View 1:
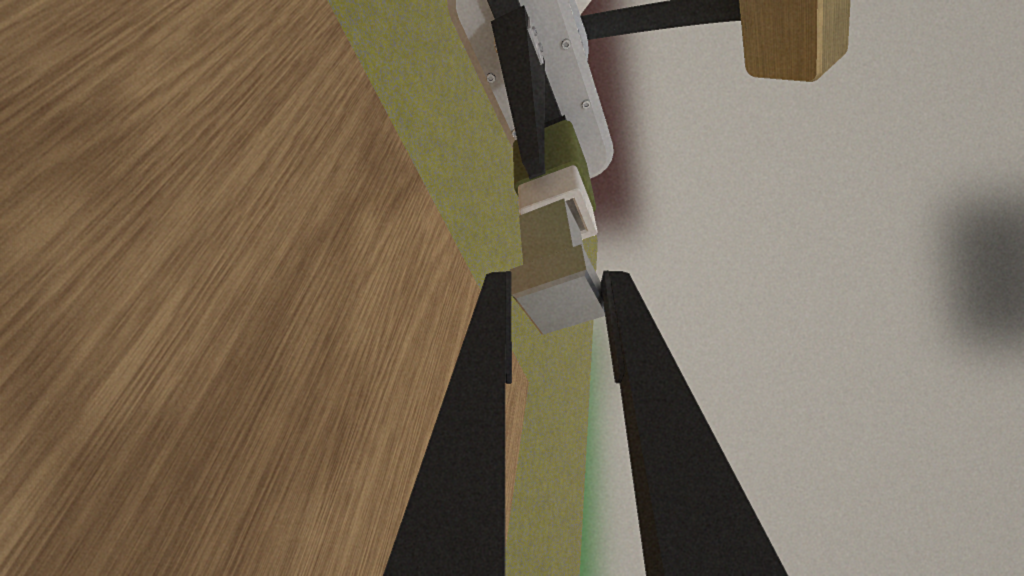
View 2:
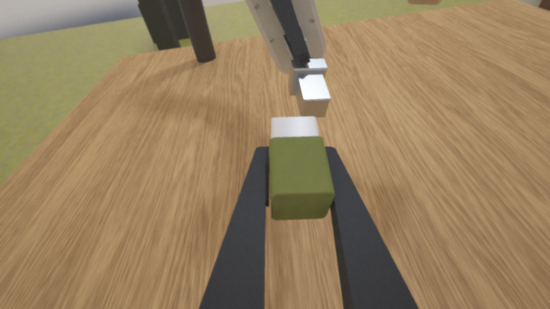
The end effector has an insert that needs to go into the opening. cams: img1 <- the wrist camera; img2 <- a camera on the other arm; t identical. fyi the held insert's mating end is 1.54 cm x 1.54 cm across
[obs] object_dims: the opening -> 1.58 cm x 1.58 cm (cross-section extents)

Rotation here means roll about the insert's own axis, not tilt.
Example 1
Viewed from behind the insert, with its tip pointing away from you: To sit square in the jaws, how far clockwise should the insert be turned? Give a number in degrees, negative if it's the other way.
25

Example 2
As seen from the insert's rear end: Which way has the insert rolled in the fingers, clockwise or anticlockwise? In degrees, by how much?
25° anticlockwise

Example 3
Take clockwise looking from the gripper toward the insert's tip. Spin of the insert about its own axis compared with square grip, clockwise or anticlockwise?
Anticlockwise
